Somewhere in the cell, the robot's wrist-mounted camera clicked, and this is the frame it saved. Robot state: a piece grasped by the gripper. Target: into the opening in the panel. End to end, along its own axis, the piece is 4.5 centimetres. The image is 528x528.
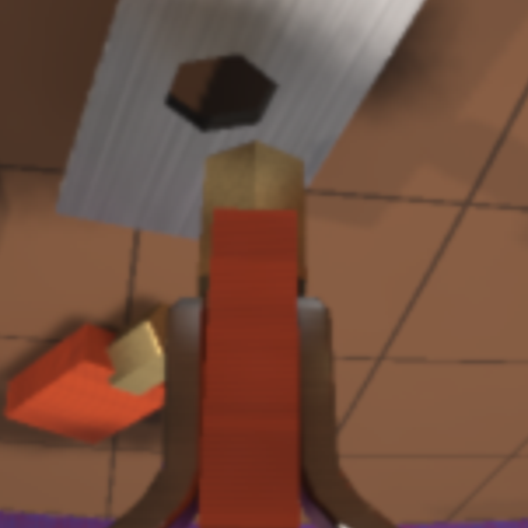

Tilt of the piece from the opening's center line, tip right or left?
right
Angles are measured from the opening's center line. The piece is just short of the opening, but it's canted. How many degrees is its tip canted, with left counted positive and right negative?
-3°
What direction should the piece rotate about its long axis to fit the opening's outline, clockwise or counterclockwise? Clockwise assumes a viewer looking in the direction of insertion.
clockwise
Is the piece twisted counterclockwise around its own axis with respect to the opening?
yes
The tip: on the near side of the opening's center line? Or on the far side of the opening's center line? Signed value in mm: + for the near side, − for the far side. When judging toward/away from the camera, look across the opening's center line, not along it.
-3.9
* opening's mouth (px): (220, 94)
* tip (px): (254, 174)
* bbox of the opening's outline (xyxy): [165, 54, 276, 131]
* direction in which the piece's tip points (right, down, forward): [0.01, -0.77, 0.63]
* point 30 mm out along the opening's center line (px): (224, 312)
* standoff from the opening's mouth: 9.2 mm
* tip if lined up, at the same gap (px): (221, 153)
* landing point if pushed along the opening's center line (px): (251, 116)
